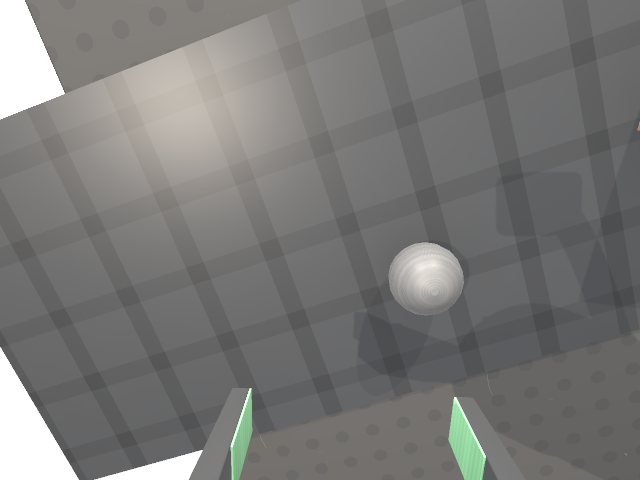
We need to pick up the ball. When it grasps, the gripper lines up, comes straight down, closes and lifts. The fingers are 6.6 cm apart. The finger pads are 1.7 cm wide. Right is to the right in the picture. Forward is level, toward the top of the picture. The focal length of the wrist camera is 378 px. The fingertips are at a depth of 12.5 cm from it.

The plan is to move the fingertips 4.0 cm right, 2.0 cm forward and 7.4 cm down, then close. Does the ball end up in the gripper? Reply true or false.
false

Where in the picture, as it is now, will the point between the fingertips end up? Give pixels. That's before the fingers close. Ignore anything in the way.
[423, 280]

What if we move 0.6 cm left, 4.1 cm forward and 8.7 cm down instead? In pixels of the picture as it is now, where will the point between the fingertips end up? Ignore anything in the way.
[332, 235]
